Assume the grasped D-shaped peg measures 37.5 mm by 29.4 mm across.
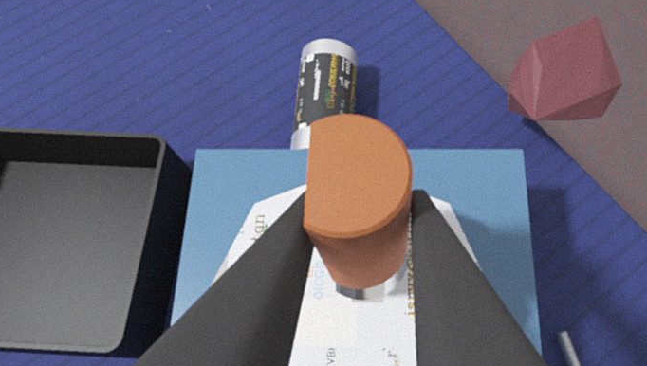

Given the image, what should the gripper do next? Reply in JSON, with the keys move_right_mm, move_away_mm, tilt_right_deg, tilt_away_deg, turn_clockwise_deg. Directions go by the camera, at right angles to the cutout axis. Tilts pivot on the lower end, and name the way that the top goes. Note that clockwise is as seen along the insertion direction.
{"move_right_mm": 0.0, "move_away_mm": 0.0, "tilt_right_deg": 0, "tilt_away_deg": 0, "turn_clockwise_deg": 0}
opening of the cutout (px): x=363, y=254
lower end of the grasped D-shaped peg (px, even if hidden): x=360, y=243
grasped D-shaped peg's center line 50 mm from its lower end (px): x=351, y=198
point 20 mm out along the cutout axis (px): x=360, y=241
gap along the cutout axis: 17.7 mm
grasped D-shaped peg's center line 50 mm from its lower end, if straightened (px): x=350, y=198
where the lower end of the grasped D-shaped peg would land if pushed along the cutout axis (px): x=363, y=254
